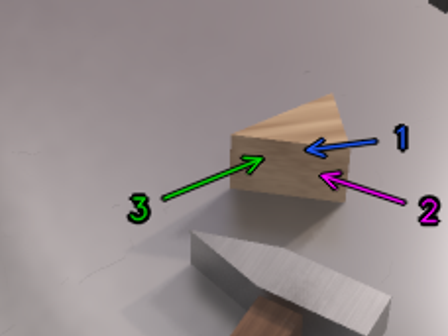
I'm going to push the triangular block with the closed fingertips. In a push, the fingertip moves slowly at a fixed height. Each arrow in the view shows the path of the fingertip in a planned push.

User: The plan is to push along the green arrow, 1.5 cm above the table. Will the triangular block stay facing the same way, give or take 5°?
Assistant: No
